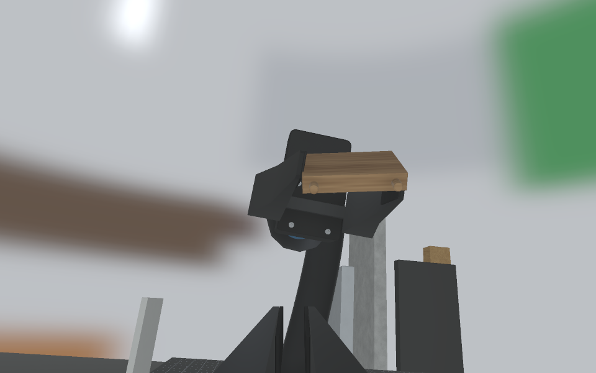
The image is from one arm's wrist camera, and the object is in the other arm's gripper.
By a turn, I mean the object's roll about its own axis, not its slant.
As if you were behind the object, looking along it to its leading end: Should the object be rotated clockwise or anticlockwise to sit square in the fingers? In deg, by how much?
anticlockwise, 15.2 degrees
